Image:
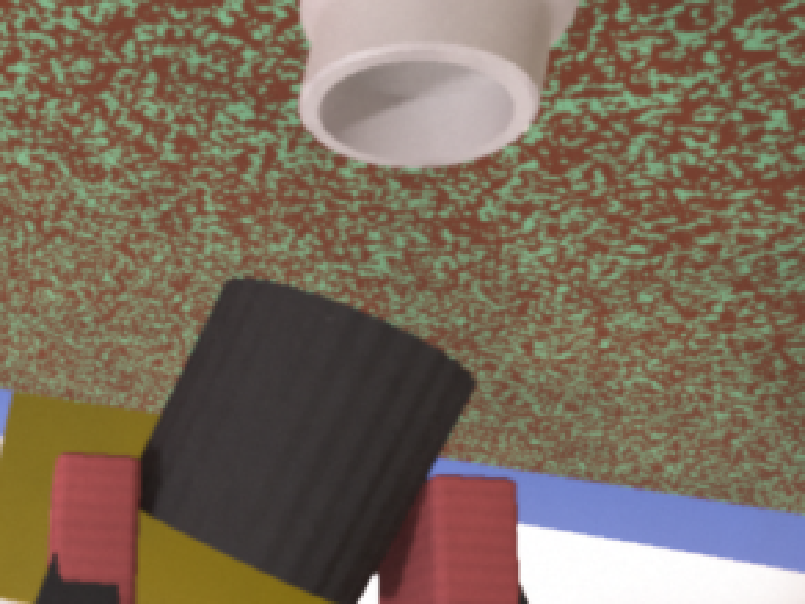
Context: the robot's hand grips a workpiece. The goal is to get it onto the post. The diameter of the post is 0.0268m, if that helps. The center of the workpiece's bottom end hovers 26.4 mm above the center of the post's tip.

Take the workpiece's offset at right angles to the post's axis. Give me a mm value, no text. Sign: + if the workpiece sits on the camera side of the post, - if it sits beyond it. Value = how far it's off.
-4.5

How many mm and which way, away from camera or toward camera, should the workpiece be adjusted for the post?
4.5 mm toward the camera.

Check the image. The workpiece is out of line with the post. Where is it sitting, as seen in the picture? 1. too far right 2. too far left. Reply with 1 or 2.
2

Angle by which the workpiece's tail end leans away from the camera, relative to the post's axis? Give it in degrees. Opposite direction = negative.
8.1

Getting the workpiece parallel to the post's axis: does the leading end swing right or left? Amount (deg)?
left, 16.0°

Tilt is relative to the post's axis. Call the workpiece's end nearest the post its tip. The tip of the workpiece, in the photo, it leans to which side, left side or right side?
right
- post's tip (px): [412, 114]
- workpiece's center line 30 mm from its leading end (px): [235, 551]
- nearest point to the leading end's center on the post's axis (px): [372, 324]
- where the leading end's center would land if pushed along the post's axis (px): [385, 133]
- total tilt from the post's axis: 17.9°
